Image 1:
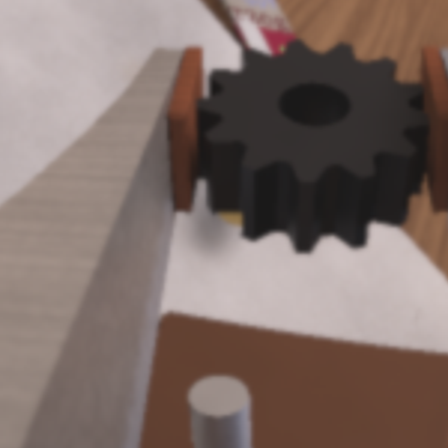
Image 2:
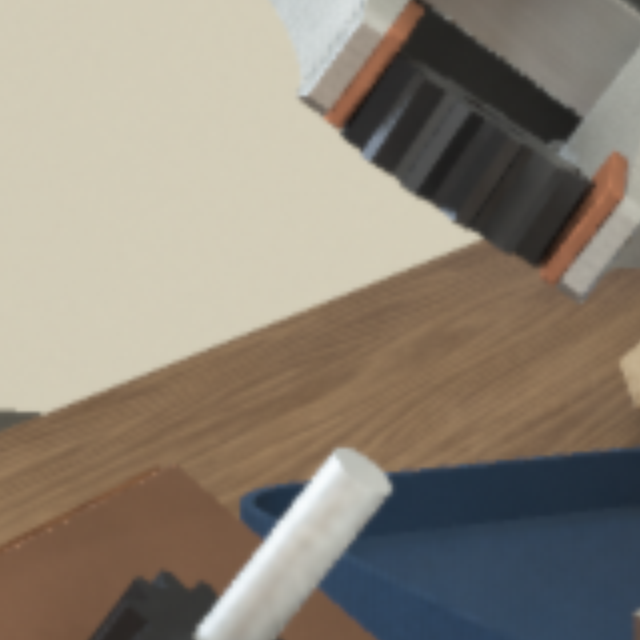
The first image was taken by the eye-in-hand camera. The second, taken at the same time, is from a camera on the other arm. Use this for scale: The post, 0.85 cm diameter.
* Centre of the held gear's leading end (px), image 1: (310, 174)
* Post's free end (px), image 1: (218, 395)
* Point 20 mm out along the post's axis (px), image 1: (211, 287)
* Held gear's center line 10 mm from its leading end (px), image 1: (314, 112)
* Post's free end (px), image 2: (363, 470)
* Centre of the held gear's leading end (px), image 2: (440, 198)
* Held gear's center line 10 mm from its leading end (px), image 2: (488, 126)
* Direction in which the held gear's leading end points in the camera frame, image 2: [-0.55, 0.83, 0.10]
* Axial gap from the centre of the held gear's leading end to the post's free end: 35 mm
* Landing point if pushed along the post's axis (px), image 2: (270, 421)
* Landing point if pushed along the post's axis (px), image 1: (310, 375)
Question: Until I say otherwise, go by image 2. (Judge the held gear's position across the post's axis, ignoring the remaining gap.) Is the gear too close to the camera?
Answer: Yes.
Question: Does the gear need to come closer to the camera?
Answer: No.
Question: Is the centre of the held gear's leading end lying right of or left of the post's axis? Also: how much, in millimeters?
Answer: Left, 12 mm
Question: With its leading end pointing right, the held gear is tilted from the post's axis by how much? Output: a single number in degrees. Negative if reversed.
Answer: 3
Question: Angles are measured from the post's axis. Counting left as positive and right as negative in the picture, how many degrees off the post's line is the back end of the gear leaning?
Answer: 3°
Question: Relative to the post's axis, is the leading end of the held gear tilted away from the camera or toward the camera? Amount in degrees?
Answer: Toward, 9 deg
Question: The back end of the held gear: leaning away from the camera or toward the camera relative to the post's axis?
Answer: Away
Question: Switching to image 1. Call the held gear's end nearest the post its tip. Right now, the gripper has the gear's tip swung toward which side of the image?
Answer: Left
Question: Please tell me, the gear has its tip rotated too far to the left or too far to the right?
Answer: Too far to the left.
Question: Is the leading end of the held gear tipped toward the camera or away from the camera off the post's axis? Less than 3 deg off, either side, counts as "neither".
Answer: Away
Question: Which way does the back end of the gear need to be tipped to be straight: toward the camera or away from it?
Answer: The back end needs to be tipped away from the camera.
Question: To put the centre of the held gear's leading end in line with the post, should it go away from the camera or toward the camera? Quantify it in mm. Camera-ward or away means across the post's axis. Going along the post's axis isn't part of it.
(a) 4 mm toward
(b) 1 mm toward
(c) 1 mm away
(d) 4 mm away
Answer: a
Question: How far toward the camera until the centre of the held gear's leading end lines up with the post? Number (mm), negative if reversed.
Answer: 4
